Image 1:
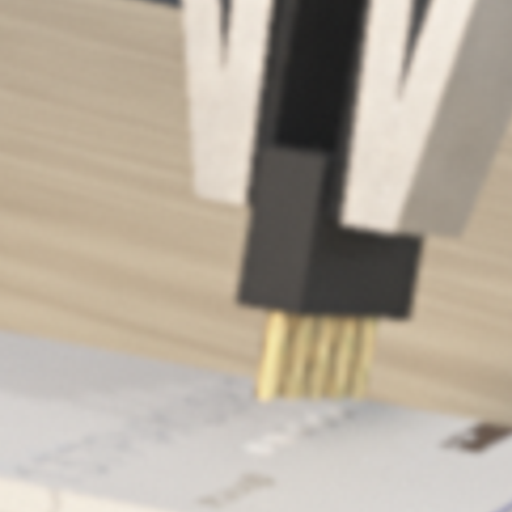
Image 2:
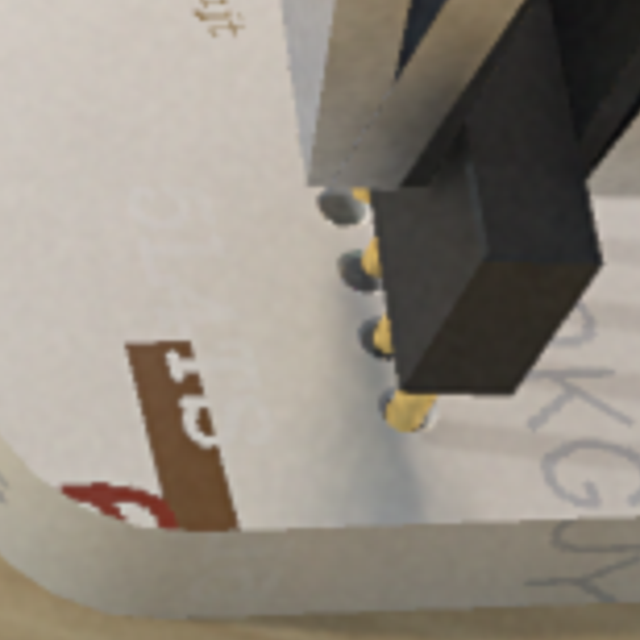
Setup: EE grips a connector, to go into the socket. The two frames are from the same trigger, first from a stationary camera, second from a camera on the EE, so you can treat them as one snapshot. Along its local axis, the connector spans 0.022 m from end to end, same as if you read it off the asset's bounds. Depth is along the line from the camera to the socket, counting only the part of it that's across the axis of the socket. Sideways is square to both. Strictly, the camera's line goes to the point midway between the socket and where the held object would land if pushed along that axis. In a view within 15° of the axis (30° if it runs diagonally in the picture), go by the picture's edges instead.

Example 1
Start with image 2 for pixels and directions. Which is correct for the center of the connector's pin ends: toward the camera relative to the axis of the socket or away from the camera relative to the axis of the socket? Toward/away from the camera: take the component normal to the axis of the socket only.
Toward
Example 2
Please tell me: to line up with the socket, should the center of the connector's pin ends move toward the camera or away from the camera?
Away
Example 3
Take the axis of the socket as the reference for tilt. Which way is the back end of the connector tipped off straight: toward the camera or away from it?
The back end is tipped toward the camera.
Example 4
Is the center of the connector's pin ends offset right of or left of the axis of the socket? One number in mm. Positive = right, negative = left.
0.6
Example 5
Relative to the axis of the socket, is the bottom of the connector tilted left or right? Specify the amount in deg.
4° left
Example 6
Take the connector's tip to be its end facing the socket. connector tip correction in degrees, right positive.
4
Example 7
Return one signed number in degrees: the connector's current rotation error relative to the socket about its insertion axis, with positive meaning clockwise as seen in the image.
4
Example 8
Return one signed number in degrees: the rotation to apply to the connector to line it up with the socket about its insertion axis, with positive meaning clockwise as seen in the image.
-4
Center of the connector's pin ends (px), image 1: (310,398)
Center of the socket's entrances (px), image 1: (298,430)
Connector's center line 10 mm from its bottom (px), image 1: (329,287)
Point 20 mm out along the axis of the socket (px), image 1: (325,208)
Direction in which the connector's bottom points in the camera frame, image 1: [-0.16, 0.98, 0.06]
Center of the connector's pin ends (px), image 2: (379,263)
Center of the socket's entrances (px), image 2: (364,271)
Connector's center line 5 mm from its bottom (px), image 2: (405,216)
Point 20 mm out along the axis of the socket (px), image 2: (462,34)
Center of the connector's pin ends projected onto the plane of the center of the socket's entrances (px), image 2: (367,292)
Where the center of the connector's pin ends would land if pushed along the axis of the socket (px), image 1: (307,428)
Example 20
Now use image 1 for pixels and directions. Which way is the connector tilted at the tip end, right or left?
Left
